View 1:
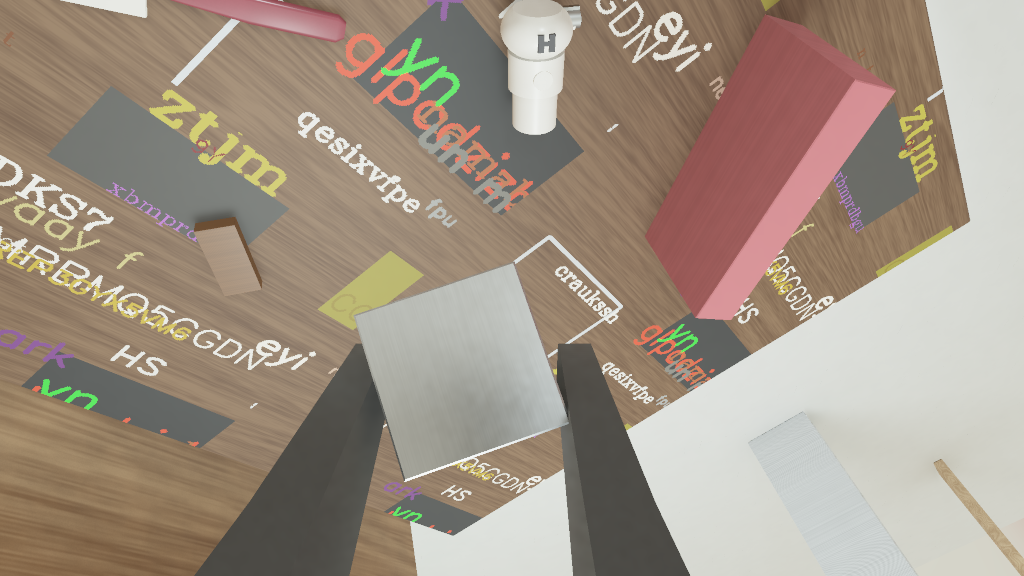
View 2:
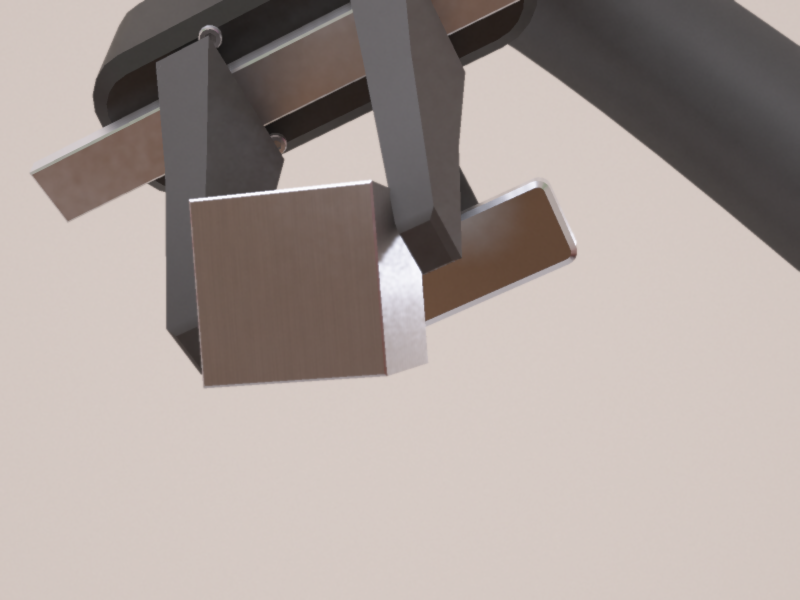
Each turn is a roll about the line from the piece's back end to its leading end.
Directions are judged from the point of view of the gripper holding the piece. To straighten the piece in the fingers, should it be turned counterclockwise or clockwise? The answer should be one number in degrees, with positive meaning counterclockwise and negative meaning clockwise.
-19
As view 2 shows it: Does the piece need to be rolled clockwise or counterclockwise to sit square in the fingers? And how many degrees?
Counterclockwise, 19°
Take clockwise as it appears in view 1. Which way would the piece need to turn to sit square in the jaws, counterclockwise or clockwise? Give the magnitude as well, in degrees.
Clockwise, 19°
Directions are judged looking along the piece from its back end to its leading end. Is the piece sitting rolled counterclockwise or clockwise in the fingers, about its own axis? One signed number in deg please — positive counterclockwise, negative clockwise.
19
